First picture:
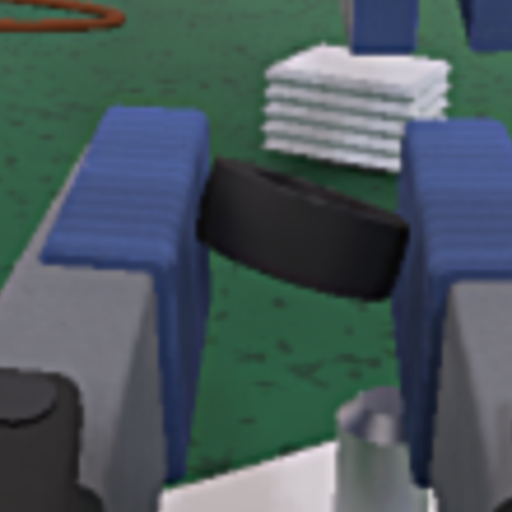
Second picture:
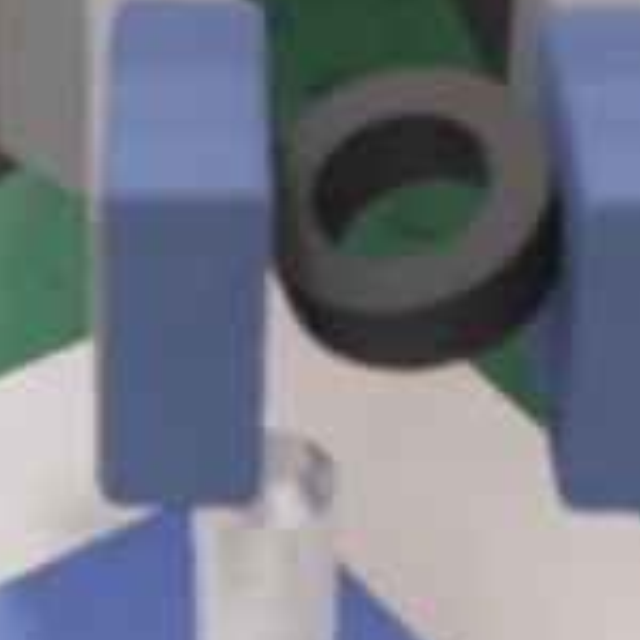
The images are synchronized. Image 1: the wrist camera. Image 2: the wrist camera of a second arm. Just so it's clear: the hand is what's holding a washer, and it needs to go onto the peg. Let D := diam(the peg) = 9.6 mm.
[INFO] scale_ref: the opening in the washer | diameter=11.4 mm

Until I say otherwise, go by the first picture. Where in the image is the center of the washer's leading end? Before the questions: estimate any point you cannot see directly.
x=290, y=265
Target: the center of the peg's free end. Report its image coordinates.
x=389, y=401
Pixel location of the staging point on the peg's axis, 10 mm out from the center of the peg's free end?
x=396, y=309
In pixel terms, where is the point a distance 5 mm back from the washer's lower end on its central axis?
x=308, y=212
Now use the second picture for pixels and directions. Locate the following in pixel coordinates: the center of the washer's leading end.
x=424, y=252
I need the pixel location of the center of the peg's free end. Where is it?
x=266, y=457
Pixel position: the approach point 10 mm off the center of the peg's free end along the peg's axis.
x=268, y=342
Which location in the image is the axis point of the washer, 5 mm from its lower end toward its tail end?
x=407, y=204
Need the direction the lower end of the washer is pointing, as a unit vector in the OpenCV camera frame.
[0.25, 0.59, 0.77]
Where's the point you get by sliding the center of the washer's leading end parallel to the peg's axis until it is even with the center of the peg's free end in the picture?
x=414, y=430
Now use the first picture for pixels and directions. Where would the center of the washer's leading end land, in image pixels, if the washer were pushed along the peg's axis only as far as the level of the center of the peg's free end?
x=285, y=411
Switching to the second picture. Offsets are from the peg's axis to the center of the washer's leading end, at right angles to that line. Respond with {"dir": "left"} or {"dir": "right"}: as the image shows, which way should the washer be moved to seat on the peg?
{"dir": "left"}
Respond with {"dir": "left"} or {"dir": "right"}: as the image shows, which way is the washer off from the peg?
{"dir": "right"}
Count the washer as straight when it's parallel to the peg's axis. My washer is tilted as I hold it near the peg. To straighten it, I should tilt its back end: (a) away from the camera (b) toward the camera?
a
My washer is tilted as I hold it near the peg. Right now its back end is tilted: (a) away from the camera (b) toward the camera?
b
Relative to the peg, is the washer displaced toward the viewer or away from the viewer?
Away from the viewer
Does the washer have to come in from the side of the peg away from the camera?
Yes
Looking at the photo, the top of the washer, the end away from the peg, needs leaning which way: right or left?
right
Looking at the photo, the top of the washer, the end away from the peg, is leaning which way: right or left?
left
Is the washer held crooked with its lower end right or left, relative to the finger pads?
right
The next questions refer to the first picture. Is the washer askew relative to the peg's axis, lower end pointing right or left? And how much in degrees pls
left, 15°
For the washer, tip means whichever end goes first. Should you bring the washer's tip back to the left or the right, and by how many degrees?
The right, 15°
